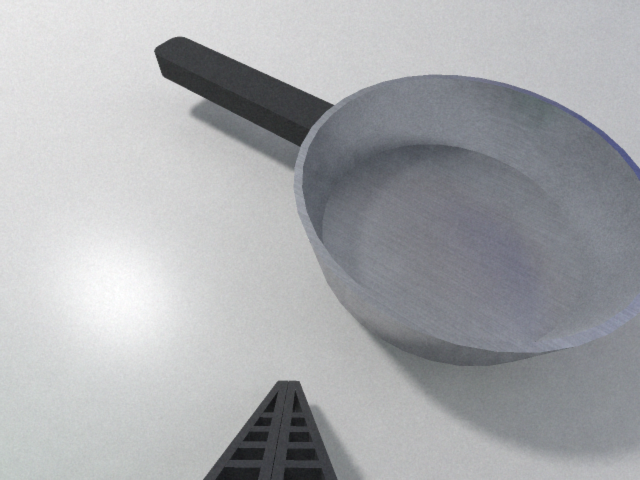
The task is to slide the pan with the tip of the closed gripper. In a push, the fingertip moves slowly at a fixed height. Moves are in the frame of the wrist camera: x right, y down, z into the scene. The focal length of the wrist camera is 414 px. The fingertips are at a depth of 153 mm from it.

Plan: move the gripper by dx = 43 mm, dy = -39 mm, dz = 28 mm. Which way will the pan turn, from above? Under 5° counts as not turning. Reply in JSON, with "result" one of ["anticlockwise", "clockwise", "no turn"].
{"result": "no turn"}

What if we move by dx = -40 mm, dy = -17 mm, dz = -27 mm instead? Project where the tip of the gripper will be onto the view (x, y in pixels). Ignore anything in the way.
(151, 362)

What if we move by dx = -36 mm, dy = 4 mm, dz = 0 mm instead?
(191, 398)
